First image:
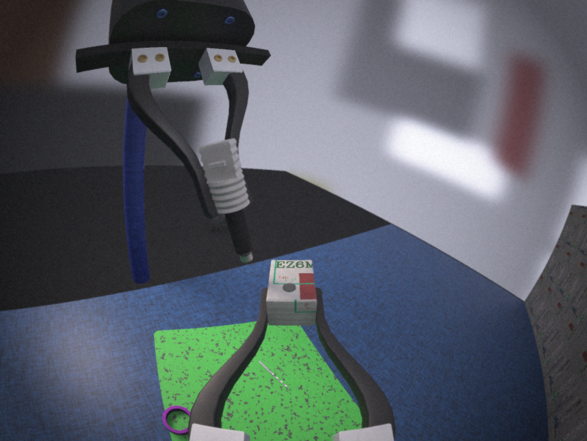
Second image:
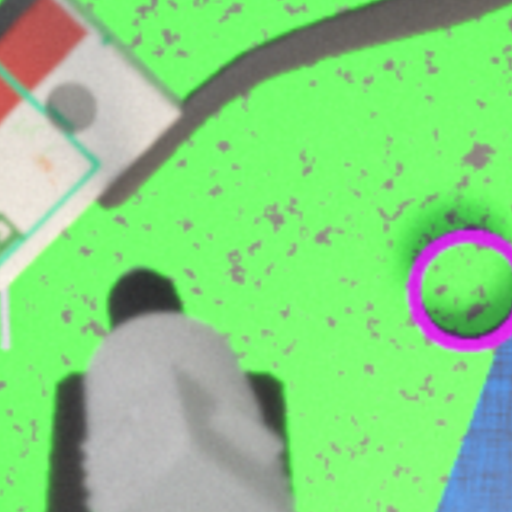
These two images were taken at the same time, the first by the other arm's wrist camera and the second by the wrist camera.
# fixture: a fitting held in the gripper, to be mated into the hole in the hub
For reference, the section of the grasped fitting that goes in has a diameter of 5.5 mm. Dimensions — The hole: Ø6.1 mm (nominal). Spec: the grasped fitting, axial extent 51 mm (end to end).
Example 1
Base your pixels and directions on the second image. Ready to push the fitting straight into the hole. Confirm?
No. Tilt the fitting's back end 7 deg left and 5 deg up in the image, pivoting on its tip. Move the fitting 8.1 mm left and 18.5 mm up in the image. Then slide it straight in.
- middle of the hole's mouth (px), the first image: (289, 287)
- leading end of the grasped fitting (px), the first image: (247, 258)
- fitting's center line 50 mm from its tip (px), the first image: (218, 145)
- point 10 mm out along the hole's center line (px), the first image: (289, 269)
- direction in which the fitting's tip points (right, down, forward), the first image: [0.15, 0.89, 0.42]
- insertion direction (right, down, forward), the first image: [0.00, 0.92, 0.40]
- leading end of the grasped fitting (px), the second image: (139, 287)
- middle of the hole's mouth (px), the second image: (70, 107)
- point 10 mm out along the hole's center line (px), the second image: (62, 120)
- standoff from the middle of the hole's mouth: 9.8 mm
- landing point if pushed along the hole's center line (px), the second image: (142, 264)
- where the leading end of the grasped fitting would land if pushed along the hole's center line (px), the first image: (249, 276)
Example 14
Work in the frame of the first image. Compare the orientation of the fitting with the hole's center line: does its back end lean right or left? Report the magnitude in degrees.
left, 8 deg
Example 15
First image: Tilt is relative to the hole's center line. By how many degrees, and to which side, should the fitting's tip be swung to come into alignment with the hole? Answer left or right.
8 degrees, left
